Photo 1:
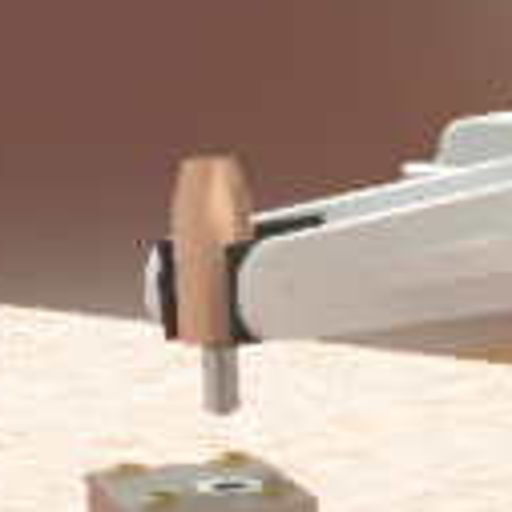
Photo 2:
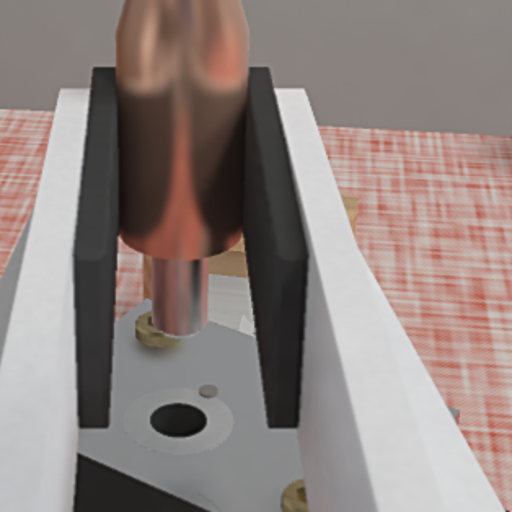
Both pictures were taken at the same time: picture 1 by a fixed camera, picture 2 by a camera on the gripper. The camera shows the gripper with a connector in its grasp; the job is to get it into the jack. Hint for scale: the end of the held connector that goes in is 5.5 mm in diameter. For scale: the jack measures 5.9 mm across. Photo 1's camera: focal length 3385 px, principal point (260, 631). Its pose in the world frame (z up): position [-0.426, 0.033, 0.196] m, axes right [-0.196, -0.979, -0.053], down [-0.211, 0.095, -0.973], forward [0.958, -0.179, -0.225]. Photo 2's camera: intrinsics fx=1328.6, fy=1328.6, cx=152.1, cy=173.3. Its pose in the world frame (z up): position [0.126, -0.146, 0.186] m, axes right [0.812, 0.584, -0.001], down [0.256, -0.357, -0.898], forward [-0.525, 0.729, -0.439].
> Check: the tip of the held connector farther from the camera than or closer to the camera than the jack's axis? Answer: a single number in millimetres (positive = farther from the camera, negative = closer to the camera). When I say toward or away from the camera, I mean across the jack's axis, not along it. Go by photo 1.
0
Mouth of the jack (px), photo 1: (228, 486)
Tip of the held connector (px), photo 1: (223, 413)
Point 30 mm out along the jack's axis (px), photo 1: (217, 287)
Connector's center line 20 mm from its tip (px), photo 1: (215, 280)
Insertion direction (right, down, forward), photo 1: [0.05, 0.97, 0.23]
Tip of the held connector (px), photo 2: (179, 327)
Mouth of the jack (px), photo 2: (178, 420)
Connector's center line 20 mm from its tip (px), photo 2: (181, 142)
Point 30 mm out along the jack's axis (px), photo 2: (181, 154)
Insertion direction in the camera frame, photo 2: [0.00, 0.90, 0.44]
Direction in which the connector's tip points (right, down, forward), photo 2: [0.00, 0.90, 0.44]
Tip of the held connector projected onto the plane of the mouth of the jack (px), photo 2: (178, 419)
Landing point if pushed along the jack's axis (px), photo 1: (227, 486)
